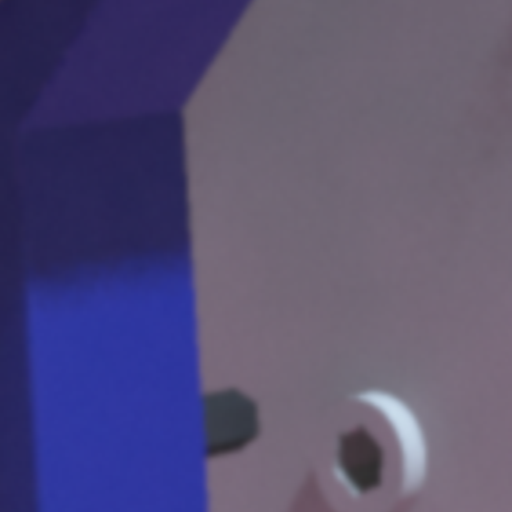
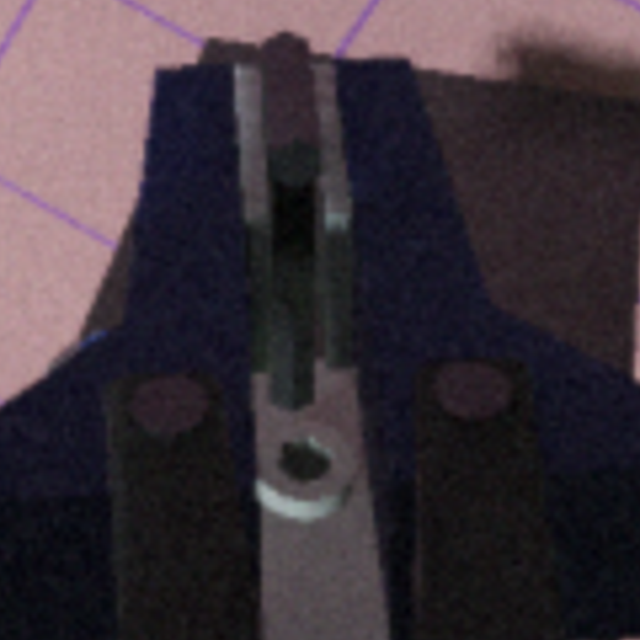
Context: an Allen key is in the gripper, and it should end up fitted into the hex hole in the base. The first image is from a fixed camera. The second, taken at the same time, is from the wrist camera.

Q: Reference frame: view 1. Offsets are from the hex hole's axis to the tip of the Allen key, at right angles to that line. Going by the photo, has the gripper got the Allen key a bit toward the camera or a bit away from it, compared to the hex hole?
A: A bit toward the camera, 2.2 mm.
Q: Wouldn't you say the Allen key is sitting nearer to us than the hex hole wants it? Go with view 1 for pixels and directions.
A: Yes
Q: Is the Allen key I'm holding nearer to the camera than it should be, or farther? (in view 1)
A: It's nearer than it should be.
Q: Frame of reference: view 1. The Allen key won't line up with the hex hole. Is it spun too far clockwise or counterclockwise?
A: It's spun 15.5° too far counterclockwise.
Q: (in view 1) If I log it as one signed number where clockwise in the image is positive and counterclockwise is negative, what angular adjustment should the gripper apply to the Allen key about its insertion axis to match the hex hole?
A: 15.5°
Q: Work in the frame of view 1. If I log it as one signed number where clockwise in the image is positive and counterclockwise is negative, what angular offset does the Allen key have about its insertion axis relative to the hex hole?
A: -15.5°
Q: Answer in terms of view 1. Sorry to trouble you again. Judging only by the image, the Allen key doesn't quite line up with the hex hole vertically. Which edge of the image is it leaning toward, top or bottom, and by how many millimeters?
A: Top, 4.4 mm
